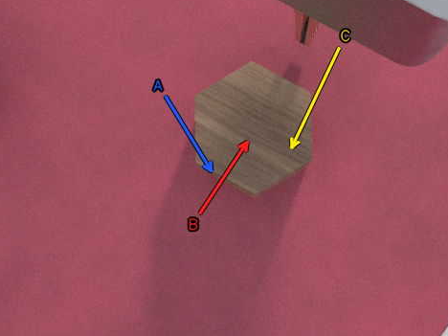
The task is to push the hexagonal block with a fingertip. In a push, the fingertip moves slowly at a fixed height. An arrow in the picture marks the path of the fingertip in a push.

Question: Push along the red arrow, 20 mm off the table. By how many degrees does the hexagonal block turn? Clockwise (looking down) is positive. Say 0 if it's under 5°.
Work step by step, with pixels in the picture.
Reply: The push goes from (200, 213) to (247, 142).
In the picture, it goes mostly up.
The center of mass is at (253, 132).
The push's line passes through the center of mass.
Pushing up, through the center of mass, slides it with almost no turn.
Answer: 0
